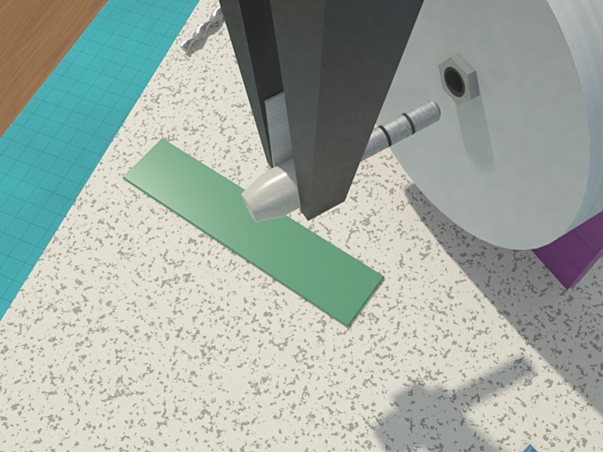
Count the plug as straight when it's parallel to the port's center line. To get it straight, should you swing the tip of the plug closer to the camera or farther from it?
farther

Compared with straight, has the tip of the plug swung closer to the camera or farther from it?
closer

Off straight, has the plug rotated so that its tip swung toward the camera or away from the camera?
Toward the camera

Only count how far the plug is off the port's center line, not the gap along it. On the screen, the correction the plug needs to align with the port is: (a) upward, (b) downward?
(a) upward

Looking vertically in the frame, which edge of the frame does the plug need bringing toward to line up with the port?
The top edge

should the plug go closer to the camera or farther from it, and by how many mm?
closer to the camera, 1 mm

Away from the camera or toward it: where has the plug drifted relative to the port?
Away from it
